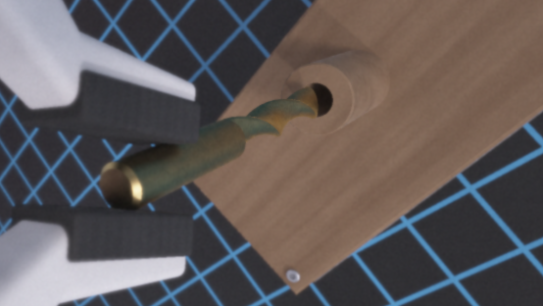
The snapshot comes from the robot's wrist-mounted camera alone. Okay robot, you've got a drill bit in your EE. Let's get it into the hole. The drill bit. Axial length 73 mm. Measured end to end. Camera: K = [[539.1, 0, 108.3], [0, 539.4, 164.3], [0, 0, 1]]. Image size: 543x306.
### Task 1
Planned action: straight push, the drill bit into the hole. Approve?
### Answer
Yes. It's lined up and straight, so slide it straight in.
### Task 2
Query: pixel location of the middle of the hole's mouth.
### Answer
[315, 100]
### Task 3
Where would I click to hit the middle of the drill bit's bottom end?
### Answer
[310, 102]
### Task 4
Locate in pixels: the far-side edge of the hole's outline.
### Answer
[300, 107]
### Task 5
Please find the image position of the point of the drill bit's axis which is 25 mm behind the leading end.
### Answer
[264, 123]
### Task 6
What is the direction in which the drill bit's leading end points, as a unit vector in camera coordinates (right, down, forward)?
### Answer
[0.65, -0.25, 0.72]
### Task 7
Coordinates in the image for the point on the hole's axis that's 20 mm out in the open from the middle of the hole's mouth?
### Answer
[281, 115]
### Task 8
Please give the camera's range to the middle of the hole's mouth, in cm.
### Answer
14.2 cm
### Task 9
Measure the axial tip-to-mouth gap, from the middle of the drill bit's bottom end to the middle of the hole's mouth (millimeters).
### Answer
3
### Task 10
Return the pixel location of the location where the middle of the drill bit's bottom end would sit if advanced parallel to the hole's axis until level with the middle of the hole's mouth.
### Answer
[315, 100]
